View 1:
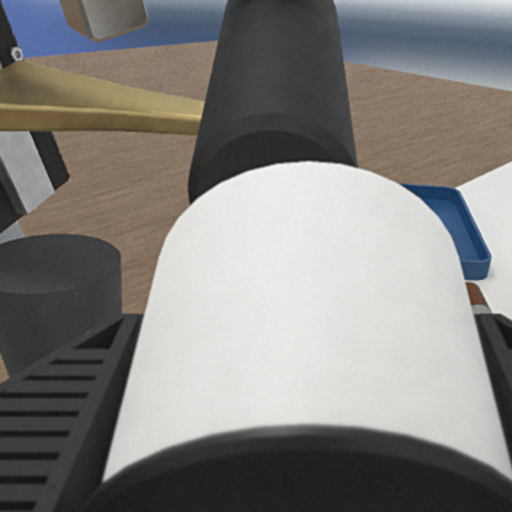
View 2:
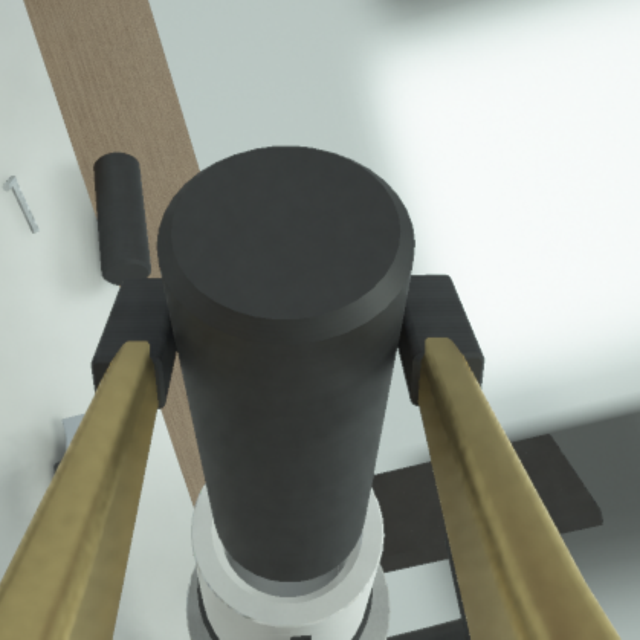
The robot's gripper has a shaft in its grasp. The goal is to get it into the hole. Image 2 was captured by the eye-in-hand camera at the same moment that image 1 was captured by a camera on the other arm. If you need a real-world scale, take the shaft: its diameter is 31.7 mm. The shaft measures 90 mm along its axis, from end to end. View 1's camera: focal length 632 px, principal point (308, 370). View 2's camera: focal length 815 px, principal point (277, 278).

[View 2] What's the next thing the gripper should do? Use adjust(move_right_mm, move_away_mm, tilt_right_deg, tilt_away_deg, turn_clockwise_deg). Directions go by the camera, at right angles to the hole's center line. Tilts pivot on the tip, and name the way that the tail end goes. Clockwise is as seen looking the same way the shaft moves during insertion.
adjust(-0.3, 6.3, 1, 1, 0)
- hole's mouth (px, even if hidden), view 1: (308, 296)
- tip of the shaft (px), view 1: (274, 203)
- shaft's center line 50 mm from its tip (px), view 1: (279, 86)
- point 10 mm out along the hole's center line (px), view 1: (308, 256)
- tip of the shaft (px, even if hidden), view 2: (289, 507)
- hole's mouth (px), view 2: (287, 525)
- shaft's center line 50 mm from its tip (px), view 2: (287, 388)
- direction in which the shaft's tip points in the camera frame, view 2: [0.02, 0.61, 0.80]
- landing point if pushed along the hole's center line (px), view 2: (287, 552)
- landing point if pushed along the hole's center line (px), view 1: (268, 299)
